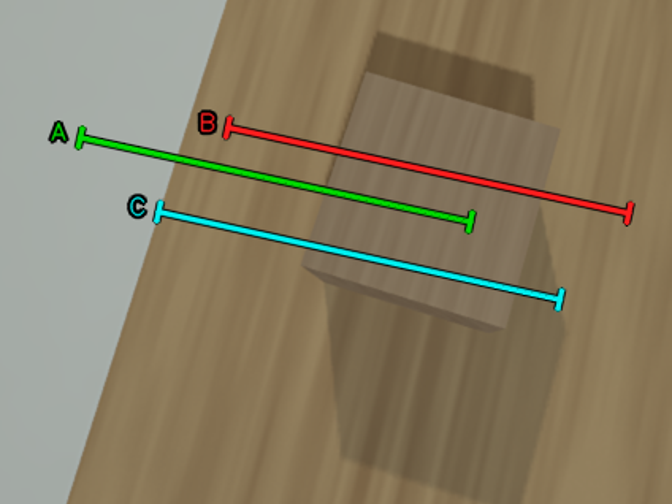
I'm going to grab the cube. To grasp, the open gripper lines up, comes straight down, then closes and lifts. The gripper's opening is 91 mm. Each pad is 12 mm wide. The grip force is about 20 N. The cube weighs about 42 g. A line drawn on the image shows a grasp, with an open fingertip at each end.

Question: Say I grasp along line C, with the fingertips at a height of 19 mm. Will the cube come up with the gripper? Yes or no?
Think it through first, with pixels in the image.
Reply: Open fingertips: (158, 211) and (559, 299)
Way in: clear.
The fingers overlap it by 22 mm from their tips.
Width at the pads: 42 mm
Once gripped, the pads press on it about 5° from head-on.
Weight: about 42 g
Center of mass: (431, 212), 13 mm horizontally from the middle of where it's gripped
The pads can hold that.
Answer: Yes
